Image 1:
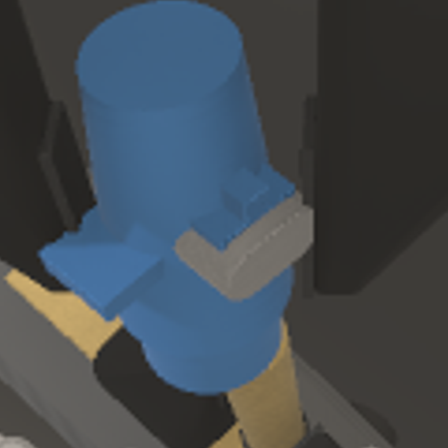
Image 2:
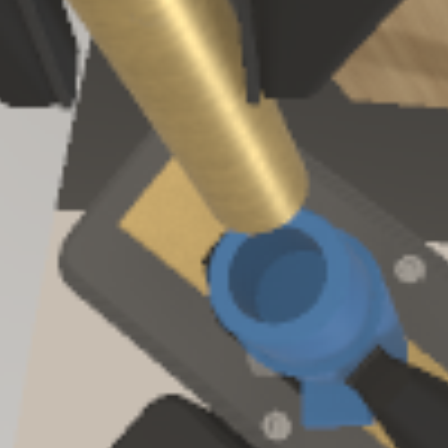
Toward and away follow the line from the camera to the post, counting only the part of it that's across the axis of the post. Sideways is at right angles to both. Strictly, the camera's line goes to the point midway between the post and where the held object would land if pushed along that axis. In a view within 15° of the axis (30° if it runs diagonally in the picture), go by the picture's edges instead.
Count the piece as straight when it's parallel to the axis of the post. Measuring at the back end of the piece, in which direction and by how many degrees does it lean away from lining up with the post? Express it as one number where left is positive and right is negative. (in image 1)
-4°

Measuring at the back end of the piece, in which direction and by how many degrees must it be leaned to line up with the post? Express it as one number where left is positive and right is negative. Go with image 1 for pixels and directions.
+4°

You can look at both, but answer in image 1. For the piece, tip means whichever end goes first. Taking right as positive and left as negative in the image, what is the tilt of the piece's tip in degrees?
-4°

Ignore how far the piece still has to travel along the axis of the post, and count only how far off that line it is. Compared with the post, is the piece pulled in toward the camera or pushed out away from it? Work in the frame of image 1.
Pulled in

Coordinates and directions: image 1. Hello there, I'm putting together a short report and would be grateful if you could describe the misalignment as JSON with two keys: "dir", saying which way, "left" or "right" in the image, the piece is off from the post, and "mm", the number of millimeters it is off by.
{"dir": "left", "mm": 3.2}

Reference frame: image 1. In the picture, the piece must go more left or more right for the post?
More right

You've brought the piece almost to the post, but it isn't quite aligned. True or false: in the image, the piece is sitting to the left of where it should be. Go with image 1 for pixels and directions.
True

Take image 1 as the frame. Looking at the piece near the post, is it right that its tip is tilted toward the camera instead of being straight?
Yes

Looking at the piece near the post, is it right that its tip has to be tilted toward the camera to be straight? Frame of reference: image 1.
No

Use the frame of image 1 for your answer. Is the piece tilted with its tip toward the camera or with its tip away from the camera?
It's tilted 7° with its tip toward the camera.
